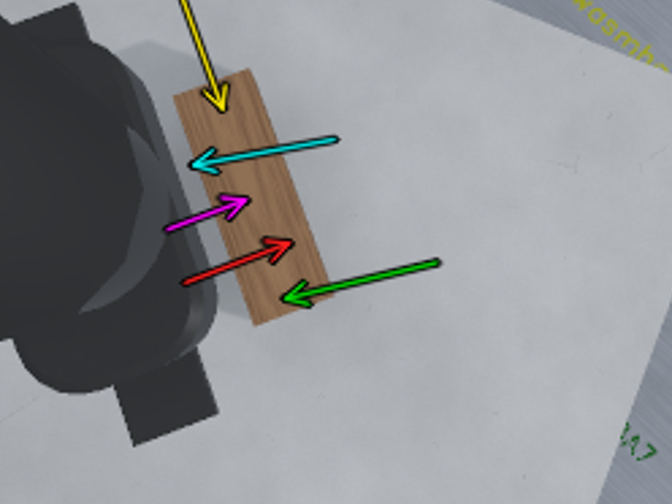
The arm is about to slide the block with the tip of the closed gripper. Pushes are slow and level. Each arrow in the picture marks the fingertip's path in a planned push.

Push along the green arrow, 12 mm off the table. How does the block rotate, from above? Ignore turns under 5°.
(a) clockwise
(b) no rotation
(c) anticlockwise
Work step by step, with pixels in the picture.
The push goes from [437, 262] to [285, 298].
In the picture, it goes mostly left.
The center of mass is at [254, 197].
The push's line passes below the center of mass.
Pushing left, below the center of mass, turns it clockwise.
Answer: a
